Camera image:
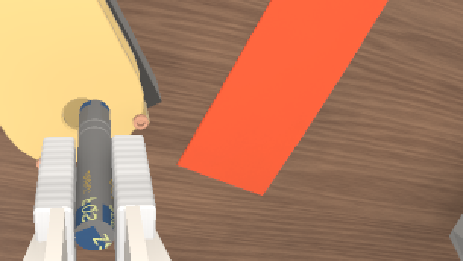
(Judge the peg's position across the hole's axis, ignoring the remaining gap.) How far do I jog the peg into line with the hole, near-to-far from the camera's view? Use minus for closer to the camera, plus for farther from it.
+9.7 mm
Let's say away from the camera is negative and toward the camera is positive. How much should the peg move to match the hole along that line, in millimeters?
-9.7 mm
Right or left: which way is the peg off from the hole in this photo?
It's off to the right.
